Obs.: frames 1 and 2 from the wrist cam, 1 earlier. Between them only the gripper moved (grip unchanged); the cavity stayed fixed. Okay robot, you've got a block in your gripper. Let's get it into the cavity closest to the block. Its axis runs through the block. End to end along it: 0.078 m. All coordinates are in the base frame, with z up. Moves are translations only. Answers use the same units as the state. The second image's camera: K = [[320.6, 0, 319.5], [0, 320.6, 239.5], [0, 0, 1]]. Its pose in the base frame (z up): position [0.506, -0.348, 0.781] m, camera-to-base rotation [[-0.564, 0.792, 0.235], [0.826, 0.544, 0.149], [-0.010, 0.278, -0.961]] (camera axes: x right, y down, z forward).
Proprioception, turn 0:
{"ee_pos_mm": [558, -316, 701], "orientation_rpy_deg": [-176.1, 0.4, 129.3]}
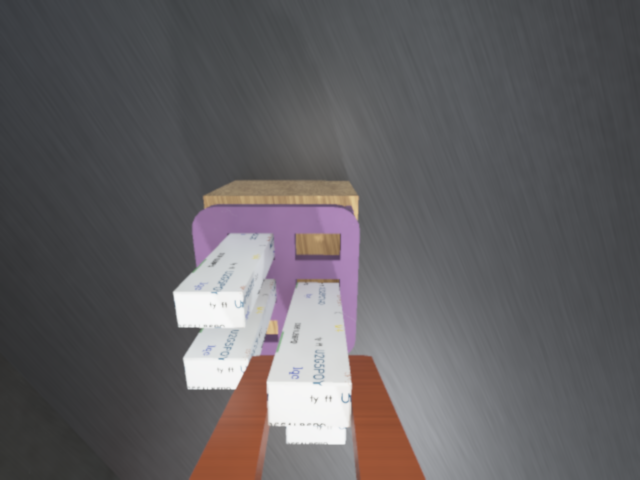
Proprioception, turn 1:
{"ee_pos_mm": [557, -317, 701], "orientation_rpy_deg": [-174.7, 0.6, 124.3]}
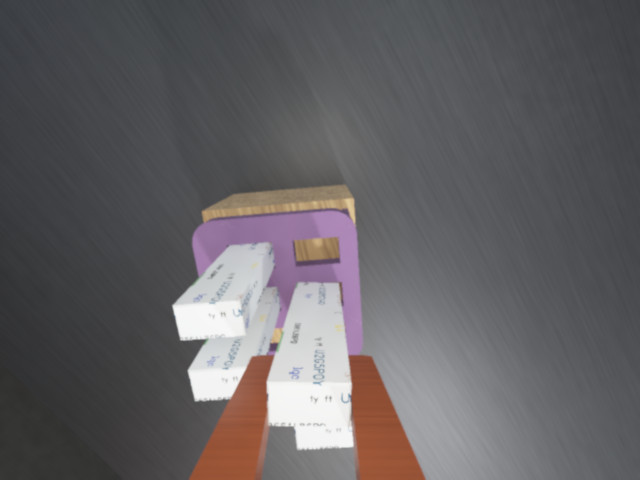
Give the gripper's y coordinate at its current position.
-317 mm

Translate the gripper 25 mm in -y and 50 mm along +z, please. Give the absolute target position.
[557, -342, 751]

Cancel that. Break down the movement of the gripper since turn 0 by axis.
[-1, -1, 0]
